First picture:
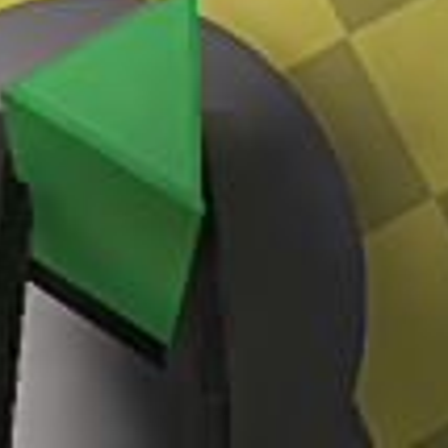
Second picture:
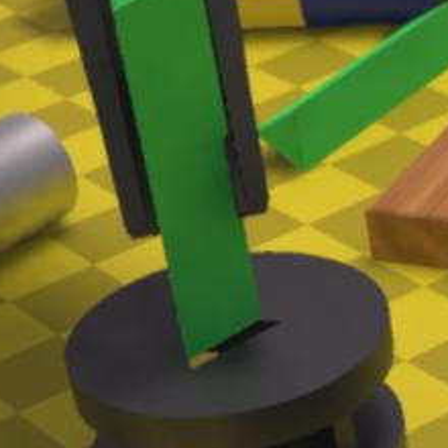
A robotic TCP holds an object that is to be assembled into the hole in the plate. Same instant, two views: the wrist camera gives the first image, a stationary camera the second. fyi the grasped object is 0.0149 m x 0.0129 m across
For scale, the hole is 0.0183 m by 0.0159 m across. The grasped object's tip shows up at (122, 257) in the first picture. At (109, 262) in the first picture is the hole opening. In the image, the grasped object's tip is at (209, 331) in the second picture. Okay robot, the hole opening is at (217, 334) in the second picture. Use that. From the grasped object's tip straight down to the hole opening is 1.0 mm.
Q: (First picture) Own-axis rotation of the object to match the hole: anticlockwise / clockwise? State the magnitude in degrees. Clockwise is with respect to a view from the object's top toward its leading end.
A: 0 degrees
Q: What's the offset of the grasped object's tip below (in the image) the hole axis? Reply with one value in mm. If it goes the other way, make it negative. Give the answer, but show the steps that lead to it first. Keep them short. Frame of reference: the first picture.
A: Leading end at (122, 257), hole at (109, 262)
Gap along the axis ≈ 1.0 mm
Pushed straight in, it lands at (122, 258)
Its miss has a component of 4.4 px toward the top of the picture
Scale that way ≈ 11.7 px/mm
Offset = 4.4 / 11.7 = 0.4 mm
Answer: -0.4
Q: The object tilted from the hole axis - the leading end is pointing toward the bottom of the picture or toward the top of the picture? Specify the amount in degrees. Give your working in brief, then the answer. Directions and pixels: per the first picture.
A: Leading end at (122, 257)
50 mm back along its center line: (129, 133)
If it were straight, that would be at (120, 230)
The difference has a component of 97.3 px toward the top of the picture
At about 15.8 px/mm, that's 97.3 / 15.8 = 6.2 mm
Its top leans asin(6.2 / 50) = 7° that way, so its leading end points toward the bottom of the picture
Answer: Down, 7 degrees
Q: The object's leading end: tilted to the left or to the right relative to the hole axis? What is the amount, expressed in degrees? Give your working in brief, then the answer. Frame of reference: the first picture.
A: Leading end at (122, 257)
50 mm back along its center line: (129, 133)
If it were straight, that would be at (120, 230)
The difference has a component of 9.6 px to the right
At about 14.46 px/mm, that's 9.6 / 14.46 = 0.7 mm
Its top leans asin(0.7 / 50) = 1° that way, so its leading end points to the left
Answer: Left, 1 degree
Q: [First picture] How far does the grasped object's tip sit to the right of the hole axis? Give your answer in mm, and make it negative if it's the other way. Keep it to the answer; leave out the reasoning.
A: 1.2
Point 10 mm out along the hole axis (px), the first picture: (108, 258)
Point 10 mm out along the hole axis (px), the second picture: (207, 279)
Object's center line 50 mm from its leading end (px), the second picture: (153, 57)
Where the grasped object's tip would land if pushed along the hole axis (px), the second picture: (210, 337)
